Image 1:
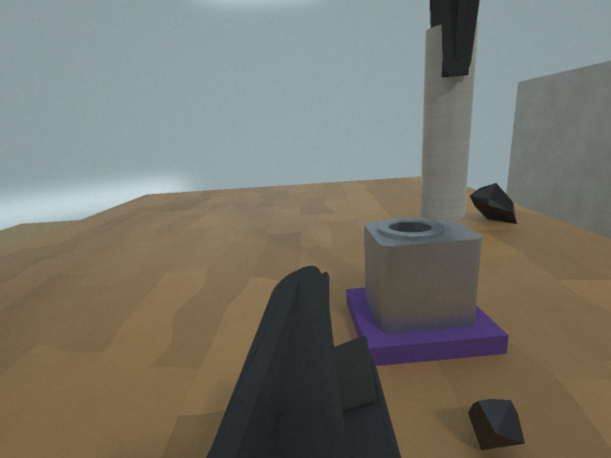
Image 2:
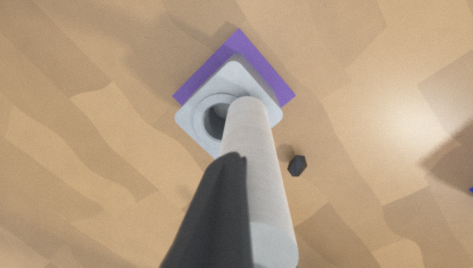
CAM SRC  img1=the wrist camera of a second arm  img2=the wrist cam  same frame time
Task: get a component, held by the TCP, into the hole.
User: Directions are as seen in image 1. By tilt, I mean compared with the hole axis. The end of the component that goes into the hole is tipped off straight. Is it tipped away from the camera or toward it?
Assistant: away

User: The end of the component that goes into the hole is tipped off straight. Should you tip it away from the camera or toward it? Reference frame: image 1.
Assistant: toward

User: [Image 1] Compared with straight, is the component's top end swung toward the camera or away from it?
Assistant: The top end is swung toward the camera.

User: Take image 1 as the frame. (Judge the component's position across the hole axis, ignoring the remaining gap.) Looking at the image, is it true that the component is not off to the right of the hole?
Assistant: No
